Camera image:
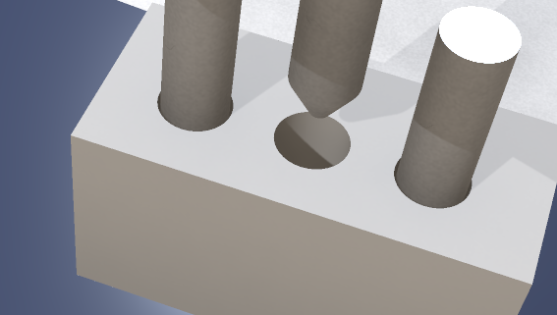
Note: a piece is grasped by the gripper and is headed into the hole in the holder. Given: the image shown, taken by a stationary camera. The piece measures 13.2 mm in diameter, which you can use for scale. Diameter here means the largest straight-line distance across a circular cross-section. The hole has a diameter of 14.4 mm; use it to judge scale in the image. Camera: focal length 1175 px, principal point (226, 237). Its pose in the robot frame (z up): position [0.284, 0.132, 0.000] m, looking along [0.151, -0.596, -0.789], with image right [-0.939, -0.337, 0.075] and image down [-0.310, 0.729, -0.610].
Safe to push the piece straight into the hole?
Yes. It's lined up and straight, so push it straight in.
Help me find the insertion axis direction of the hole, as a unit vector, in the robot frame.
[0.00, 0.00, -1.00]
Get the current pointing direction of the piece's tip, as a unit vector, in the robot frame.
[0.00, 0.00, -1.00]
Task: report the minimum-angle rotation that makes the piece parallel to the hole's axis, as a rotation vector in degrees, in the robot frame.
[0, 0, 0]
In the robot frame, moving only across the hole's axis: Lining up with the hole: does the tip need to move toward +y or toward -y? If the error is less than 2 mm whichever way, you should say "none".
none
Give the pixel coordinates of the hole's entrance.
(312, 140)
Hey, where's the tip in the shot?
(319, 110)
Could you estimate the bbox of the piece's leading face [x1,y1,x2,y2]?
[308, 102, 330, 118]
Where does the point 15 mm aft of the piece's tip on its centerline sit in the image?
(331, 49)
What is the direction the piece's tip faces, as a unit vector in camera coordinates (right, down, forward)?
[-0.08, 0.61, 0.79]
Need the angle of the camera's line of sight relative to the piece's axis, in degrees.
45
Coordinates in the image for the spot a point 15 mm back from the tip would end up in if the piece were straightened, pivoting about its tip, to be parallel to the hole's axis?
(331, 49)
